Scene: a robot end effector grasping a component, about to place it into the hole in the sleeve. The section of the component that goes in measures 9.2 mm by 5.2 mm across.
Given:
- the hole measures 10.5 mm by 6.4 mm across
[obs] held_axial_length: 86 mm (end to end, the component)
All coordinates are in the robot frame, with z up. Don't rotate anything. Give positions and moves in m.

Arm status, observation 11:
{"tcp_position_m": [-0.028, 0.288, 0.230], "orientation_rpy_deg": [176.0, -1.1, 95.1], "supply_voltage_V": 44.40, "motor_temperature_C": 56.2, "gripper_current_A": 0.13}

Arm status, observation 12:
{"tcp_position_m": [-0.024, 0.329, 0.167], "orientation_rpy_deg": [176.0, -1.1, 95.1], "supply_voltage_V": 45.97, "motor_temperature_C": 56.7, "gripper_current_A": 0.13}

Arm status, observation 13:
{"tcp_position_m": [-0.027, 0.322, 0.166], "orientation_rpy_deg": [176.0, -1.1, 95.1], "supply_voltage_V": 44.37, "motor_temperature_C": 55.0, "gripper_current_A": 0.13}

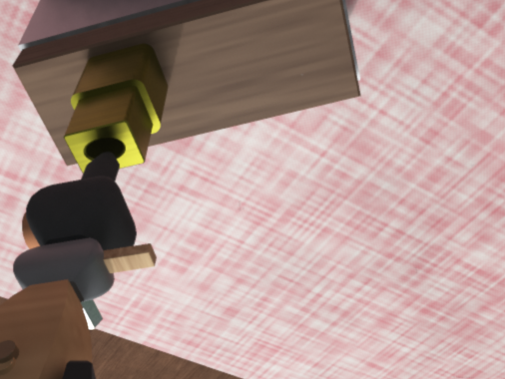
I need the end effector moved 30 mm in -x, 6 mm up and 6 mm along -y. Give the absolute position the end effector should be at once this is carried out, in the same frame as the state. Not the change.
[-0.057, 0.316, 0.172]

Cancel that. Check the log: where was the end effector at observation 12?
[-0.024, 0.329, 0.167]
